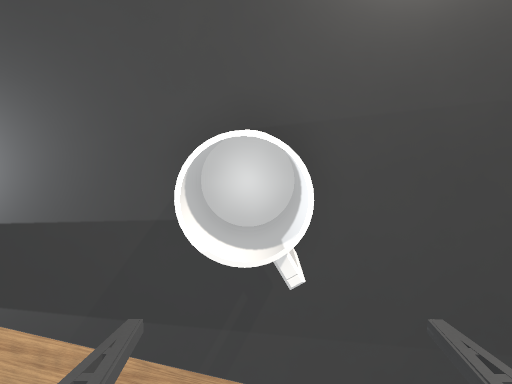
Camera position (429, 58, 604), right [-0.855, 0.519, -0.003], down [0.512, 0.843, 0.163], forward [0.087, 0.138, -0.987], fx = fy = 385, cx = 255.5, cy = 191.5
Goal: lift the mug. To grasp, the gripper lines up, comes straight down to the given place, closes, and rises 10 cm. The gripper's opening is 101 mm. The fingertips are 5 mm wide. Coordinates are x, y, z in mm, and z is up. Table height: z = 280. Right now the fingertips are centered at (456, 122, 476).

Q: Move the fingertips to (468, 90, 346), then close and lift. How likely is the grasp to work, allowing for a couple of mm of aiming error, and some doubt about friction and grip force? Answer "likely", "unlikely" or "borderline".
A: borderline
